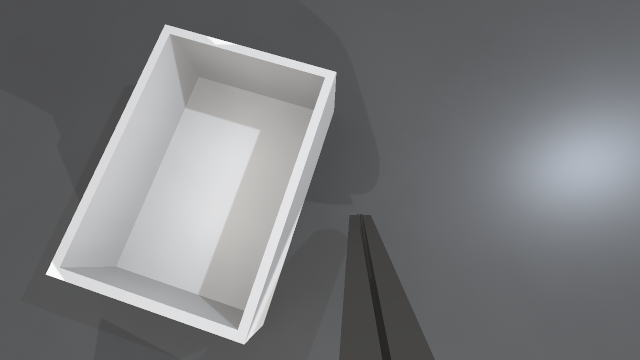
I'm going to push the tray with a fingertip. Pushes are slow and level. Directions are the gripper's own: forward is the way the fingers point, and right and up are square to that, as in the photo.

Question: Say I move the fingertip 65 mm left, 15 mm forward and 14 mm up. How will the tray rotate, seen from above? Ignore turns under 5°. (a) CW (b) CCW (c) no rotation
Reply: c
